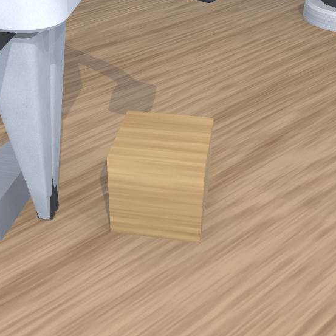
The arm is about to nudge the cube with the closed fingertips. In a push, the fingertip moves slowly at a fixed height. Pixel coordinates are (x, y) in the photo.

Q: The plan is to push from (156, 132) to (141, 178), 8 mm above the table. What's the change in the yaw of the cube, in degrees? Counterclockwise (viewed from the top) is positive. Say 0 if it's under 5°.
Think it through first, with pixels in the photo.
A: In the photo, it goes mostly down.
The center of mass is at (162, 174). Projected to the push's height, it's at (162, 198).
The push's line passes left of the center of mass.
Pushing down, left of the center of mass, turns it counterclockwise.
Answer: 20
